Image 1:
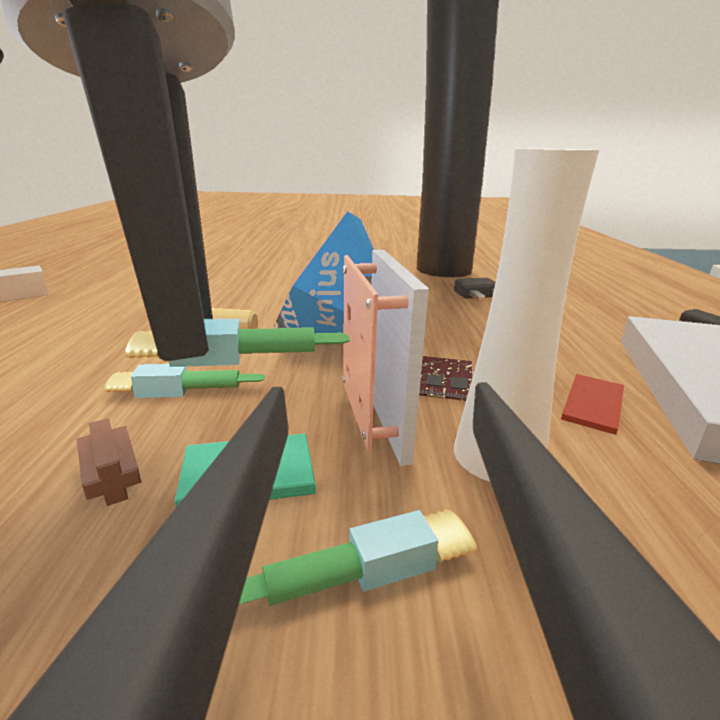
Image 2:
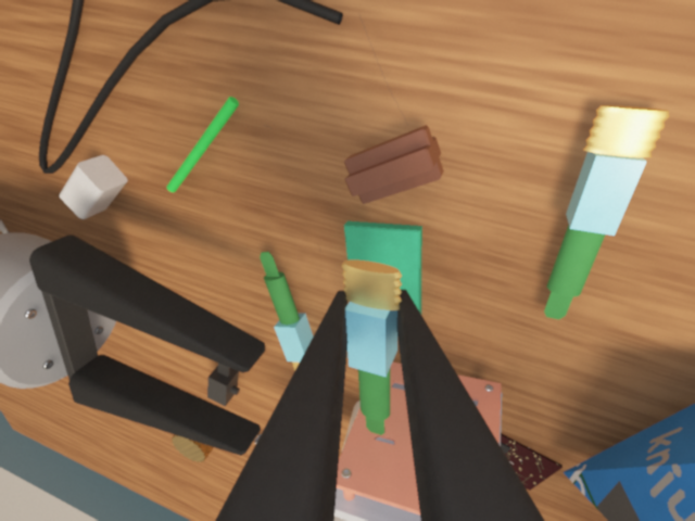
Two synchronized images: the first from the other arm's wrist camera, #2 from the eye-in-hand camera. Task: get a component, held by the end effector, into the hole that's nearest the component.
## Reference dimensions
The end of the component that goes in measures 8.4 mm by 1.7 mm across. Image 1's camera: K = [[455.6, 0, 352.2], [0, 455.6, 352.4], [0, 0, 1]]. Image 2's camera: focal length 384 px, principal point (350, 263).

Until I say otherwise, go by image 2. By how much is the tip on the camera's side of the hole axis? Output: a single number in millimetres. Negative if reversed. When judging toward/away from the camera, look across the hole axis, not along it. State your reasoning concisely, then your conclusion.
Image 2: tip at (376, 432), hole at (385, 439)
Image 1: tip at (349, 338), hole at (362, 339)
Let g be the gap along the axis, d the offset away from image 2's camera, and s the offset to the right in image 2
s ≈ -3.7 mm
In image 2 it looks 2.7 mm out along the axis: 0.58 g + 0.82 d + 0.01 s = 2.7
In image 1 it looks 5.5 mm out along the axis: 0.98 g + 0.02 d + 0.2 s = 5.5
Solving: g = 6.4 mm, d = -1.2 mm
Answer: 1.2

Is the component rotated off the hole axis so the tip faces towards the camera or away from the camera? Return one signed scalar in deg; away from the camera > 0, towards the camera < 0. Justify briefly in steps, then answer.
If it were straight, the component would be seen about 36° from end-on
It's seen about 34° from end-on
Its back end leans 36 - 34 = 2° towards the camera, so its tip points away from the camera
Answer: 2

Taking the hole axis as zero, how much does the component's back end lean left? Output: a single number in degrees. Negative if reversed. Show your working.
Tip at (376, 432)
50 mm back along its center line: (373, 347)
If it were straight, that would be at (369, 344)
The difference has a component of 3.3 px right
At about 2.78 px/mm, that's 3.3 / 2.78 = 1.2 mm
Its back end leans asin(1.2 / 50) = 1° that way, so its tip points left
Answer: -1
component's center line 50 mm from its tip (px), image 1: (224, 341)
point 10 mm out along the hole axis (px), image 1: (339, 341)
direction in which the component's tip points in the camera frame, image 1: [0.99, -0.03, 0.16]
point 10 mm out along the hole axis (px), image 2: (384, 424)
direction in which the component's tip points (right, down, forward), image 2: [0.06, 0.85, 0.53]
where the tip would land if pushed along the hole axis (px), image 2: (376, 442)
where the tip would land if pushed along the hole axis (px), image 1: (364, 337)
